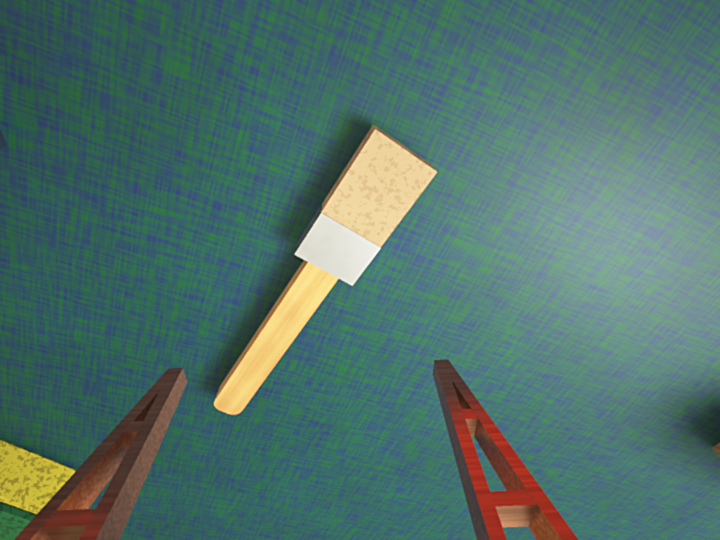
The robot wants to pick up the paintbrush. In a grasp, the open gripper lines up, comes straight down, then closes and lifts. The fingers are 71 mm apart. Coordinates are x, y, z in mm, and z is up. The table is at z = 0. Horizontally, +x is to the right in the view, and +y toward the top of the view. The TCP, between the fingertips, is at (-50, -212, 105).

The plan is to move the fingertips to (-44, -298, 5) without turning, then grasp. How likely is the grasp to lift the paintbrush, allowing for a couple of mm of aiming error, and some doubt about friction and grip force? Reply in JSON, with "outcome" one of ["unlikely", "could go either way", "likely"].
{"outcome": "unlikely"}
